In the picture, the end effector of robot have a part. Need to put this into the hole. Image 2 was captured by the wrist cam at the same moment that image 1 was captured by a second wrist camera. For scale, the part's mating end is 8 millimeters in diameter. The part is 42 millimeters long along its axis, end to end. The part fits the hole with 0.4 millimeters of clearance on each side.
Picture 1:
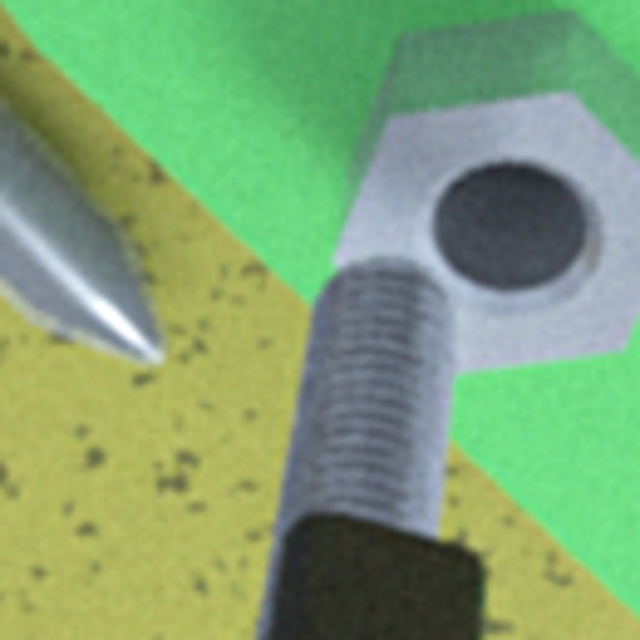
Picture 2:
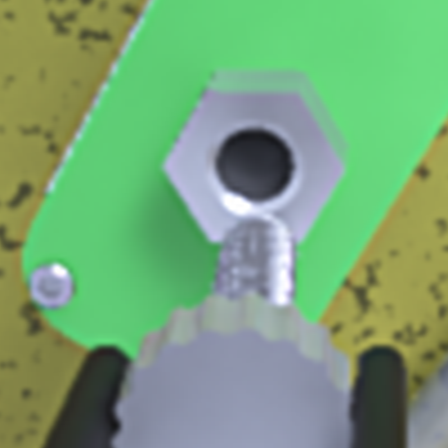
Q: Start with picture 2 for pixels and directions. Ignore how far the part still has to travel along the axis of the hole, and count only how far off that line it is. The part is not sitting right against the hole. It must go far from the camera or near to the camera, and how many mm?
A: Near to the camera, by 5.4 mm.
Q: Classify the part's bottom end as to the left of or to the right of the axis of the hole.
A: right
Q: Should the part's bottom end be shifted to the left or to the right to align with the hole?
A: left
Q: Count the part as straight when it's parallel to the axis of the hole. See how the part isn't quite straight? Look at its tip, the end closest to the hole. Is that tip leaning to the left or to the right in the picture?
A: Left
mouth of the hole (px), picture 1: (508, 236)
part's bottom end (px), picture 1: (387, 312)
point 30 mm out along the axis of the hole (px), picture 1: (483, 583)
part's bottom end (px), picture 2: (259, 248)
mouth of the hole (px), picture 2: (254, 168)
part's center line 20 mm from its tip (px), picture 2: (249, 325)
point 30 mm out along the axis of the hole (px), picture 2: (223, 269)
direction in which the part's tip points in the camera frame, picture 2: [-0.05, -0.37, 0.93]
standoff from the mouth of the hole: 8.8 mm
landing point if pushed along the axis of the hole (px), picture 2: (266, 220)
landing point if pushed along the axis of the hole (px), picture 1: (399, 222)
